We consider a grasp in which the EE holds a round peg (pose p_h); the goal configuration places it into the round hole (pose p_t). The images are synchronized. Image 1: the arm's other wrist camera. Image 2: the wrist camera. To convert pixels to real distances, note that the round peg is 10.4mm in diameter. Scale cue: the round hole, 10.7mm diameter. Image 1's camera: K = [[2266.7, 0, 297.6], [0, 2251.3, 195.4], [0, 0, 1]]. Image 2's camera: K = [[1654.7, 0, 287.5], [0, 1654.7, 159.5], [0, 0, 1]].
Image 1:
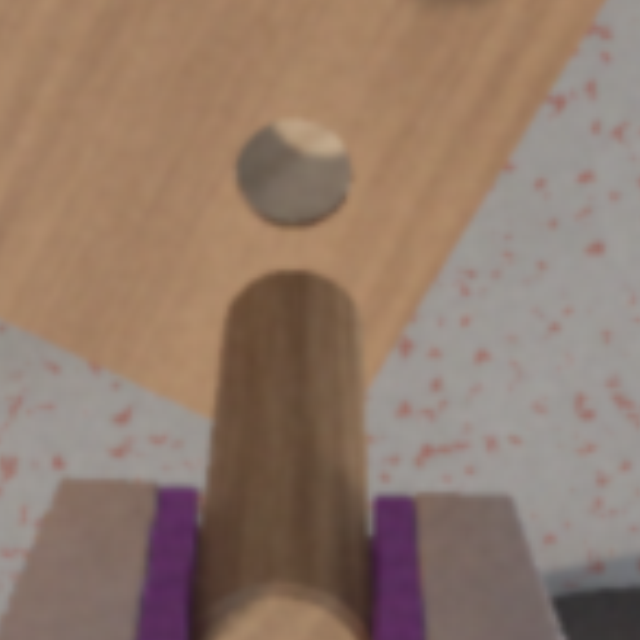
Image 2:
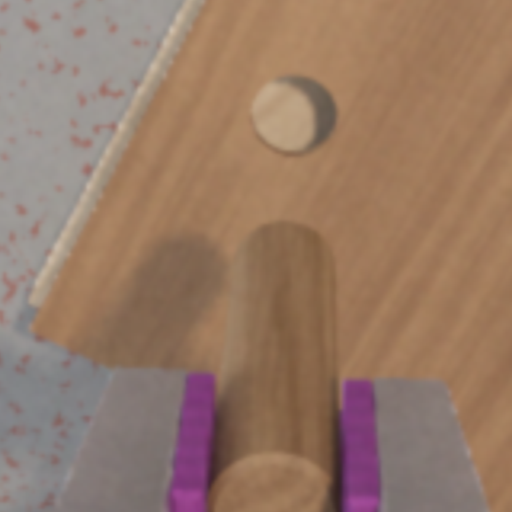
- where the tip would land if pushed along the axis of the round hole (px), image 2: [289, 133]
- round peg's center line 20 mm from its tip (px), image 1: [288, 456]
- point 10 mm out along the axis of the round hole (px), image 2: [293, 145]
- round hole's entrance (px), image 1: [293, 174]
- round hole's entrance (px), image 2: [294, 116]
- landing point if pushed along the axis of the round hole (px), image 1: [300, 151]
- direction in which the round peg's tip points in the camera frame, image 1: [0.01, -0.36, 0.93]
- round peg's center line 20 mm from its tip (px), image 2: [280, 358]

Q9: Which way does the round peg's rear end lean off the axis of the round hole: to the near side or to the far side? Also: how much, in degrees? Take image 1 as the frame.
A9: 0°
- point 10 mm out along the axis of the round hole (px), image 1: [291, 215]
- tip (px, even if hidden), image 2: [284, 265]
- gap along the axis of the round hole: 39.0 mm
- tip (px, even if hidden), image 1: [293, 330]

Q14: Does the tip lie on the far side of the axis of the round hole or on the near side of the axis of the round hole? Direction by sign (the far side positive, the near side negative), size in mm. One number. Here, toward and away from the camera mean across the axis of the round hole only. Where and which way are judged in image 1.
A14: -2.2

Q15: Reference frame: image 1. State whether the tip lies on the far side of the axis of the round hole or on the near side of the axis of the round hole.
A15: near side

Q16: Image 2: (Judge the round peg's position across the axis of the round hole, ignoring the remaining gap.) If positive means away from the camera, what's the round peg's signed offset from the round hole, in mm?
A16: +2.2 mm

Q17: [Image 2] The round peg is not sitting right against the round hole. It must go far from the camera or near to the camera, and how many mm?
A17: Near to the camera, by 2.2 mm.
